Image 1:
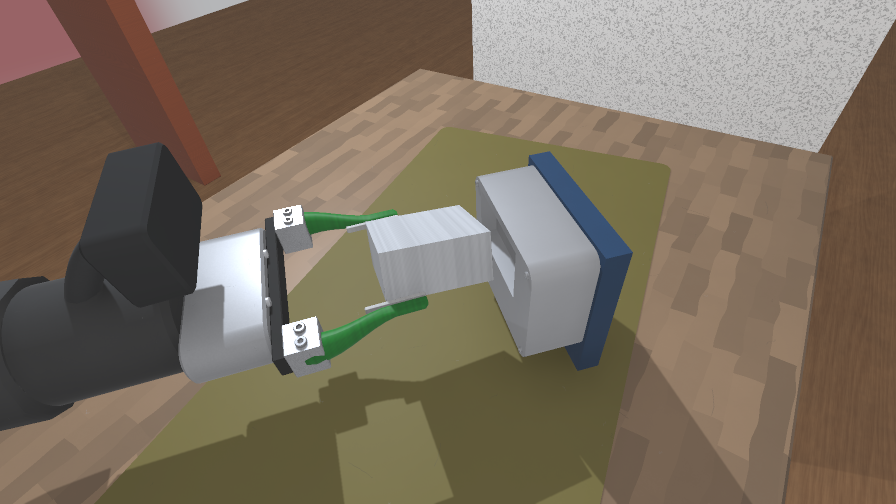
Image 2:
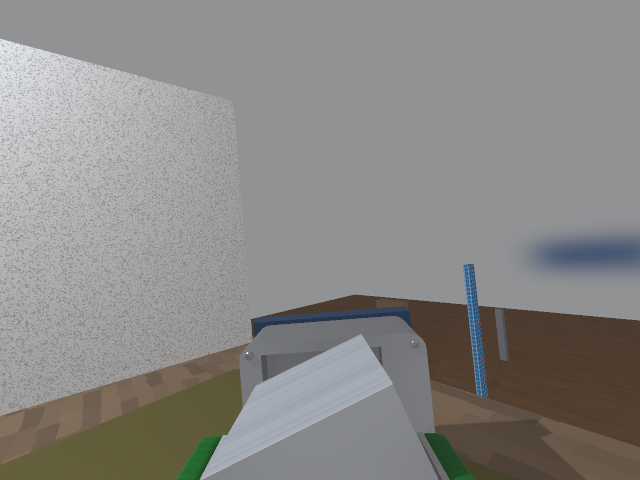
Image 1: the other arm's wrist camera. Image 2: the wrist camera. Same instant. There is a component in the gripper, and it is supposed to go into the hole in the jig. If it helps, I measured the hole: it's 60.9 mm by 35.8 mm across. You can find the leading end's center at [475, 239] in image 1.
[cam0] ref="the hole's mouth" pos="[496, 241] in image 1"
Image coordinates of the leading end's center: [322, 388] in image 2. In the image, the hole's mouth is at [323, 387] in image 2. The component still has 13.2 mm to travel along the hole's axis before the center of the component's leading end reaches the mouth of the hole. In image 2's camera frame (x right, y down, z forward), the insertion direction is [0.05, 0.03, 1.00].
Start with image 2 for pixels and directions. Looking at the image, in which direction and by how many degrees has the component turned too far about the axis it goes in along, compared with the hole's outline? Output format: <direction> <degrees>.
counterclockwise 20
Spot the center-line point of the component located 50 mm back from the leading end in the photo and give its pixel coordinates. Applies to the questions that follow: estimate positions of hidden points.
[322, 460]
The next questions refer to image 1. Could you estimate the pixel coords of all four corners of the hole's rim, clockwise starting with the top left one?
[480, 188], [515, 253], [513, 298], [481, 232]
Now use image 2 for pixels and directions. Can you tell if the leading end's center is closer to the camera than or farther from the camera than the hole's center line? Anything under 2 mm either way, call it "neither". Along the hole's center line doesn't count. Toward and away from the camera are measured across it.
Closer
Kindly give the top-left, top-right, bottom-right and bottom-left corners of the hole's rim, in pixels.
[260, 355], [380, 346], [387, 419], [266, 426]
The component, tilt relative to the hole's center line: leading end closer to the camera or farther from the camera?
Farther
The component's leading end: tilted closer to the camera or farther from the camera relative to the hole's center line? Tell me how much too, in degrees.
Farther, 5°
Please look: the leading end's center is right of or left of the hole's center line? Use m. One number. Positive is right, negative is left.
-0.001
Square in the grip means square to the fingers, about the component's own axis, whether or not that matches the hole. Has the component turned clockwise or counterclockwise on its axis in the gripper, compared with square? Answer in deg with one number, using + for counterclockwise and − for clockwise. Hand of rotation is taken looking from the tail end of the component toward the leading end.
25
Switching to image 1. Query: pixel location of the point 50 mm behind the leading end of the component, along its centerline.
[391, 256]
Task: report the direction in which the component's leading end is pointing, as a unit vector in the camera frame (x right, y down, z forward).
[0.95, -0.20, 0.23]
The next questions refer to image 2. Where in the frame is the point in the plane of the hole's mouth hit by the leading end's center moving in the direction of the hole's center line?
[323, 375]
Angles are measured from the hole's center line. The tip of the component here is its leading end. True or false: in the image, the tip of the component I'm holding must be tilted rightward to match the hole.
True
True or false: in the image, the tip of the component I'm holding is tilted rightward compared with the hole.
False
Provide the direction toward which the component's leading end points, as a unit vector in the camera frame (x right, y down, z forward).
[0.00, 0.11, 0.99]
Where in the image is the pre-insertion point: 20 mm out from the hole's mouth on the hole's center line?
[321, 409]
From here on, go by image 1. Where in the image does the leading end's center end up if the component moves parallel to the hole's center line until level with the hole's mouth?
[496, 235]
